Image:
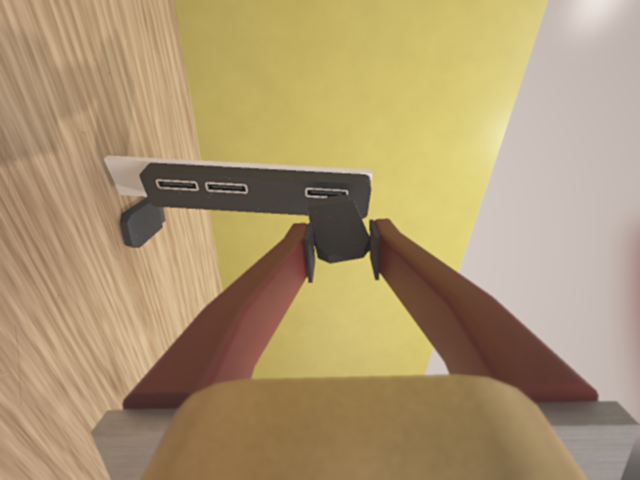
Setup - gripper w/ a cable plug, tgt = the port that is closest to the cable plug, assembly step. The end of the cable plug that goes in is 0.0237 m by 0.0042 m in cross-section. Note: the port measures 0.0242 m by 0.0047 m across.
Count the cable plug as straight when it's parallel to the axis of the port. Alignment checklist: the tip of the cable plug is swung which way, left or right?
left
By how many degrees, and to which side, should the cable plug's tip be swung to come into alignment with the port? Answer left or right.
13 degrees, right
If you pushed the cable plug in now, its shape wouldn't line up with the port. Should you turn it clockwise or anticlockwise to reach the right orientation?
Turn it clockwise.
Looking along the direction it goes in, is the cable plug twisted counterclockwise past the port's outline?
Yes.
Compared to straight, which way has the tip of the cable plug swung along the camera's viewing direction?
Away from the camera
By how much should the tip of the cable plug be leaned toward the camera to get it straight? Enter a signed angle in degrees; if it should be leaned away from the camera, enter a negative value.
3°
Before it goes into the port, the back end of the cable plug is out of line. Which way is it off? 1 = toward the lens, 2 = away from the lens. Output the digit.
1
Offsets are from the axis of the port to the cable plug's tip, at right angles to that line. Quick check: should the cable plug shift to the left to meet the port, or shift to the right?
It should shift to the left.
